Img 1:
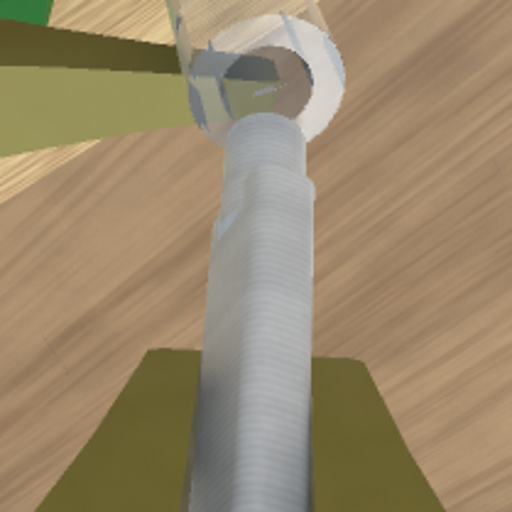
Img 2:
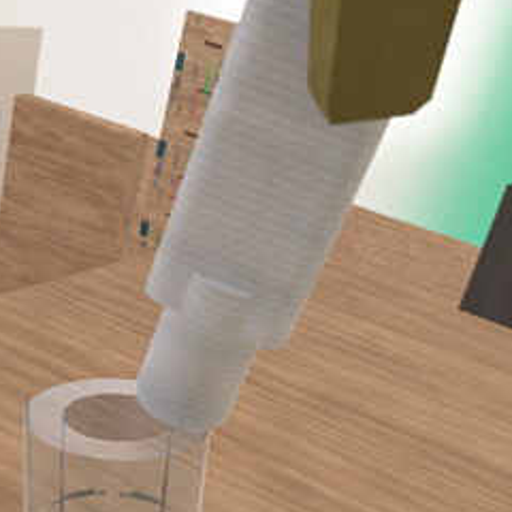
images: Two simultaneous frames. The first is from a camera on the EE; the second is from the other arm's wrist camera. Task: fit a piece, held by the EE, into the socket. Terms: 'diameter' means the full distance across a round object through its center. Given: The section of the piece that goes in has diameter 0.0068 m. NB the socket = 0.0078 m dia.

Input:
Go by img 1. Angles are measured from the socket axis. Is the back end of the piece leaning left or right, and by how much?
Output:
Left, 14°
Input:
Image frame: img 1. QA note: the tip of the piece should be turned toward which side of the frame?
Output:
Left
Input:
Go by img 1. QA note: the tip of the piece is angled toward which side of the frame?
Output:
Right
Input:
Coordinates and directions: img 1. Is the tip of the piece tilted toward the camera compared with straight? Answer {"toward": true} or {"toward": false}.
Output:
{"toward": true}
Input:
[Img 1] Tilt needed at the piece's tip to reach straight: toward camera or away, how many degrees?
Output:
Away, 8°
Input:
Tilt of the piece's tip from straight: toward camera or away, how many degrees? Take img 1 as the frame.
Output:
Toward, 8°
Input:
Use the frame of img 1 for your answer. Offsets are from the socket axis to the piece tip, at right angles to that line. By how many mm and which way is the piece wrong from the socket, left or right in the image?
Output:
1.5 mm left
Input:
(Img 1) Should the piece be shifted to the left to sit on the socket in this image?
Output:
No
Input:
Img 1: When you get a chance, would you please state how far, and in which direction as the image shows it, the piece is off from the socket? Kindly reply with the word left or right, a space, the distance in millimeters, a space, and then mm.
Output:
left 1.5 mm
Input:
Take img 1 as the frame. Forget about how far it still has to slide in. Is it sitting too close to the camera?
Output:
No
